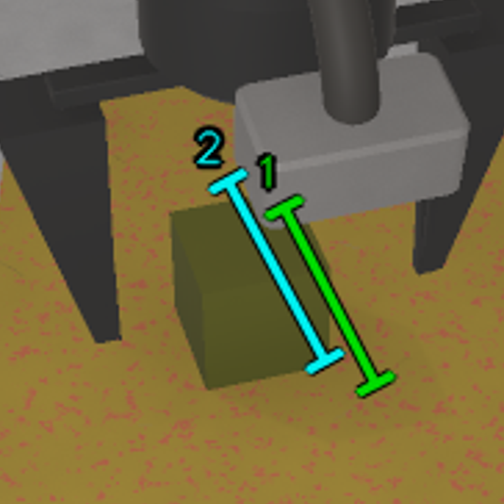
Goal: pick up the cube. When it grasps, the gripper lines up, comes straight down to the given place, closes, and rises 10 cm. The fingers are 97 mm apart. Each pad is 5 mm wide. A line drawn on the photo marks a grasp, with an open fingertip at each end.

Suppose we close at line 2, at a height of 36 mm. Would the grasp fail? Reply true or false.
false
